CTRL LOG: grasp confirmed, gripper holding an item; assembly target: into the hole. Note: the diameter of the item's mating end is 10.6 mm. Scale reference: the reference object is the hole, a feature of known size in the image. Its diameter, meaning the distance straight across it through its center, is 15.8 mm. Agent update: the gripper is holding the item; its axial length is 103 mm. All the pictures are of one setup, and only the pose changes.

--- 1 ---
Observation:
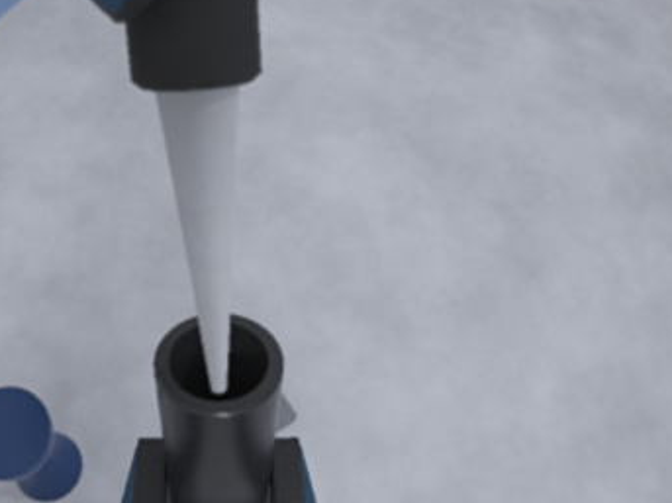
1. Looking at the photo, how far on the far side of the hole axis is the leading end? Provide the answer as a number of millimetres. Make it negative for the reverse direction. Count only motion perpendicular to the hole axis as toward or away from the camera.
-5.8

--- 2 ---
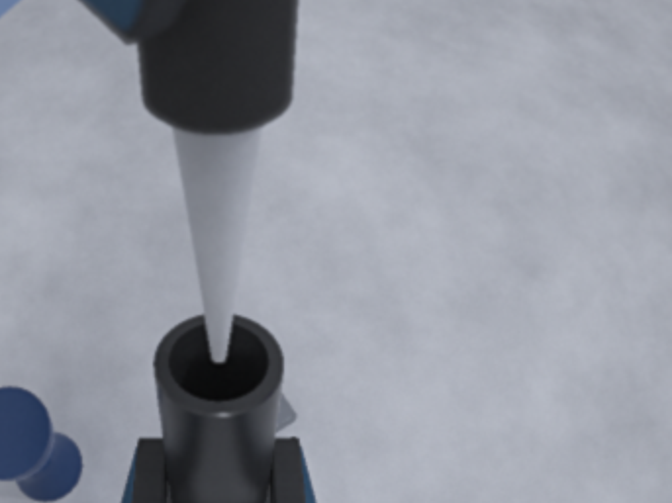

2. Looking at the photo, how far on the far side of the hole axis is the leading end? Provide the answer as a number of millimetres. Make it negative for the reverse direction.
0.0

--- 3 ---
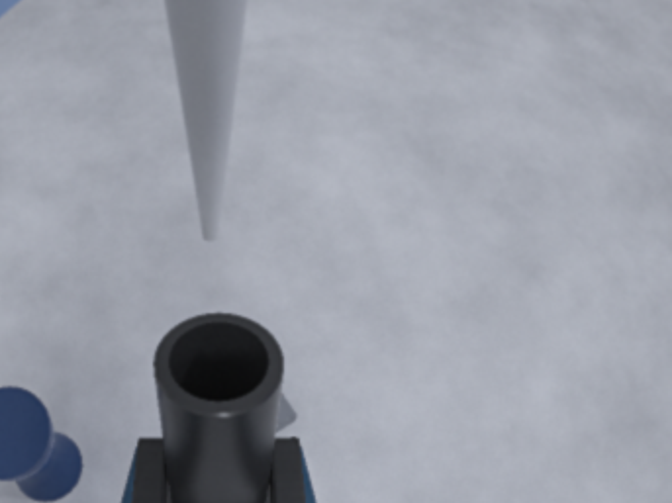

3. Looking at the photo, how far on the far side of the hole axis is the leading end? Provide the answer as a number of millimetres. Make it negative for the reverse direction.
2.1
